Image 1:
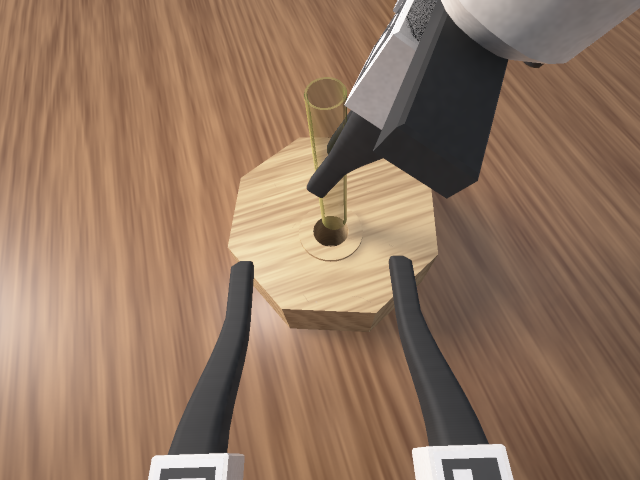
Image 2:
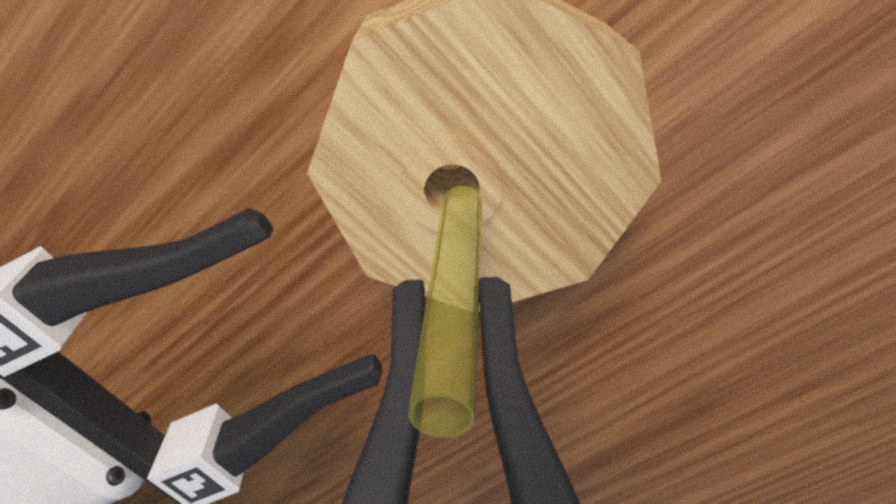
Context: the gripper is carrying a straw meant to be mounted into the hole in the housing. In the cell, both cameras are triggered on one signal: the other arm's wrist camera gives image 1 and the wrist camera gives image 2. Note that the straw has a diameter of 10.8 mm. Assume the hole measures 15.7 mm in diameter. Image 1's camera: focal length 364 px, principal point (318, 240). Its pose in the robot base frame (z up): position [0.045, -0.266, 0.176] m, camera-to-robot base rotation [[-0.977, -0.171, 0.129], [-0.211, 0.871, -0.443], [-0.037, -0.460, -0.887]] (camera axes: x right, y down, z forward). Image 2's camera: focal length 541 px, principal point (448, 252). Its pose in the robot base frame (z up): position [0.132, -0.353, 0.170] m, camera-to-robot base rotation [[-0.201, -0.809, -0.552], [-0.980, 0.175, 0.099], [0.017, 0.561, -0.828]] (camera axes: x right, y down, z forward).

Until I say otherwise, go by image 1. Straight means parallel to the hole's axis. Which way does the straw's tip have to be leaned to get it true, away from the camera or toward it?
Toward

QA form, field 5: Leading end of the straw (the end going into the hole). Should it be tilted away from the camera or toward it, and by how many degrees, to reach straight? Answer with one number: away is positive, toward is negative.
-5°

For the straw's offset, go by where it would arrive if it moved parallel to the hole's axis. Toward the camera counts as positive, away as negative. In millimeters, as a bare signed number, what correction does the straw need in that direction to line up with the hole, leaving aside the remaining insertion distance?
2.3

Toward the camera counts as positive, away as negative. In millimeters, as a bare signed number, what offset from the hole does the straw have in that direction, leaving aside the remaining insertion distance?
-2.3

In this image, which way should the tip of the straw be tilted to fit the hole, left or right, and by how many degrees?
Left, 2 degrees

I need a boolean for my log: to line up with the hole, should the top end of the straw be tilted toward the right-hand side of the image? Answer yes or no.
yes
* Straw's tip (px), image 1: (334, 218)
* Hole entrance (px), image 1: (330, 231)
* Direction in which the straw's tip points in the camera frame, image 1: [0.07, 0.39, 0.92]
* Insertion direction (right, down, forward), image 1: [0.04, 0.46, 0.89]
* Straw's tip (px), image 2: (462, 203)
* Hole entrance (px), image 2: (452, 189)
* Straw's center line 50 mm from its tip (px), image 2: (450, 328)
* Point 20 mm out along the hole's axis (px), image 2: (453, 226)
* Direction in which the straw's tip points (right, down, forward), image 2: [0.07, -0.56, 0.83]
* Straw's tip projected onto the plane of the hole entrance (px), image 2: (461, 191)
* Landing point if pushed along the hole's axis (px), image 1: (334, 226)
